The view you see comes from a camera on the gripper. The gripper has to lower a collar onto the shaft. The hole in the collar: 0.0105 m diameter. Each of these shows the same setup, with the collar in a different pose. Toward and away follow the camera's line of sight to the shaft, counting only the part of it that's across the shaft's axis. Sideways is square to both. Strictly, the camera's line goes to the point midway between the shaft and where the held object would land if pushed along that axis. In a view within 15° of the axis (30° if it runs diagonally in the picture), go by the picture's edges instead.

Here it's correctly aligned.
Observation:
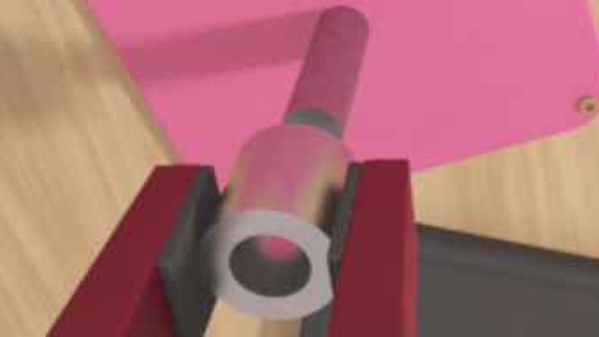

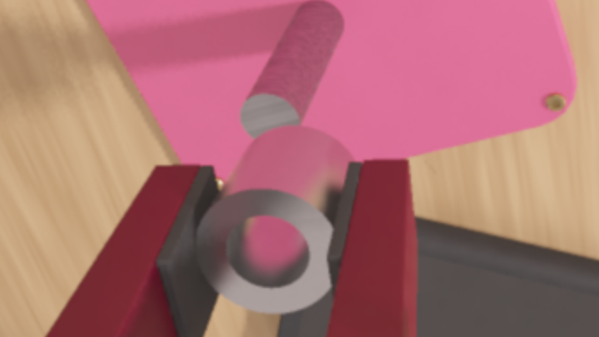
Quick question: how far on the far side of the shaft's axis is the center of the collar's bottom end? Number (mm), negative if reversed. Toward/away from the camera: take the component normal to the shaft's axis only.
-5.5

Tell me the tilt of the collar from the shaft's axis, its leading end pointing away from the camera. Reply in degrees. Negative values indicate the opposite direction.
10

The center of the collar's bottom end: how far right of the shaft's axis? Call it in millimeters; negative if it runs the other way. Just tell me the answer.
8.0

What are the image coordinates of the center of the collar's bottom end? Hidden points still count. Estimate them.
(299, 181)

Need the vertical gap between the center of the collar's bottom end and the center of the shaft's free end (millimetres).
18.7 mm

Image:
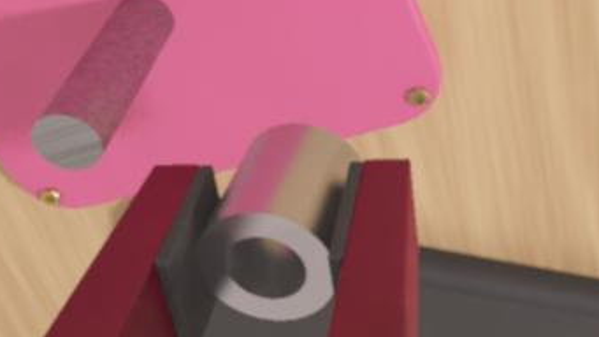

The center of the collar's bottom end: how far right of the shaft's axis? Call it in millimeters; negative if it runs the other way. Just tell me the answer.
31.9

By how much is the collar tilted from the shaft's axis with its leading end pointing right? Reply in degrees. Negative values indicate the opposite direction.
5

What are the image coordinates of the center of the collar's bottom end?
(306, 174)

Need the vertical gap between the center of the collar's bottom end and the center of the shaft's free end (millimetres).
1.8 mm
